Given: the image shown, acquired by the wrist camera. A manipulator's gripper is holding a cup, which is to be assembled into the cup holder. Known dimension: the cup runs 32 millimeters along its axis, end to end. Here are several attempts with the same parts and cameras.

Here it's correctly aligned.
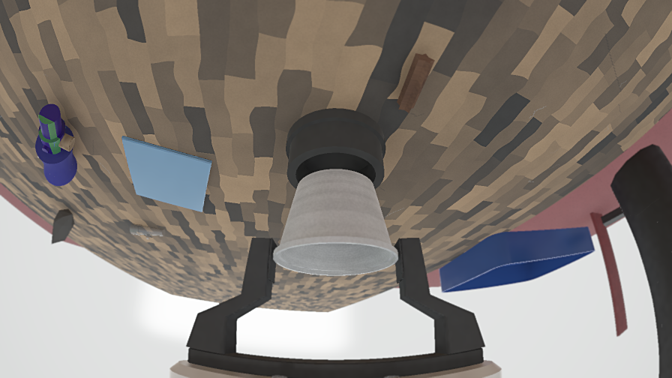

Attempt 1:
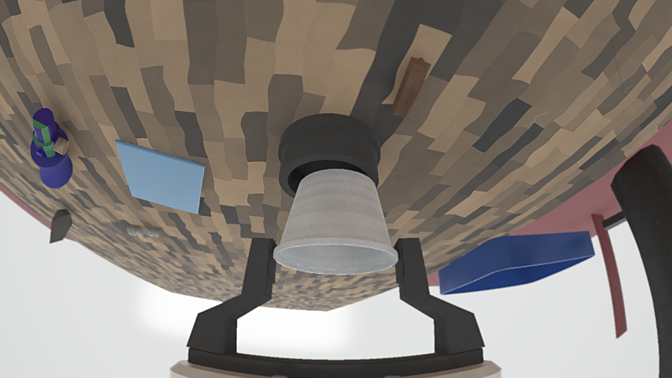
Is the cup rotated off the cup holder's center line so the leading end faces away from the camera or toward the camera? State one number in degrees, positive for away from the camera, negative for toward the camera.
-1
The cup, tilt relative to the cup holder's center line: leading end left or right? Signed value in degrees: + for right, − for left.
+1
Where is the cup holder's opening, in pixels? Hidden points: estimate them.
(328, 184)
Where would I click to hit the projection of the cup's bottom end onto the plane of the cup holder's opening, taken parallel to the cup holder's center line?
(337, 184)
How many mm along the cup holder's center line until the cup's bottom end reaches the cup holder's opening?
2.8 mm

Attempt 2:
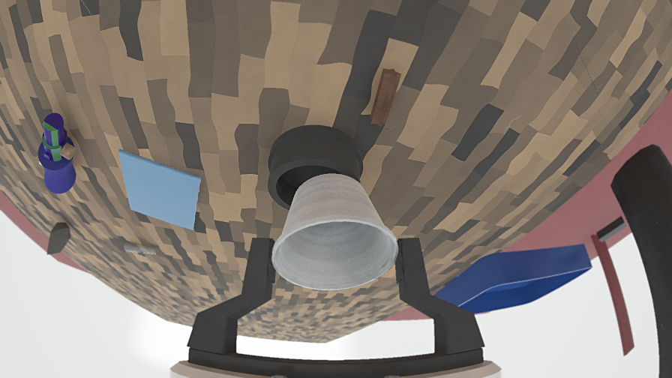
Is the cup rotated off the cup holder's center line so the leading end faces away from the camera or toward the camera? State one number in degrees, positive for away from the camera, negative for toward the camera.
+11
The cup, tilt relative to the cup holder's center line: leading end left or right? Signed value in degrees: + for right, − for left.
-4
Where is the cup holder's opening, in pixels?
(313, 191)
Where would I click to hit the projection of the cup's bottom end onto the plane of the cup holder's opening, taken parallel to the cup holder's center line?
(330, 191)
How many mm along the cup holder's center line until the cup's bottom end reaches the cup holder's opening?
5.9 mm
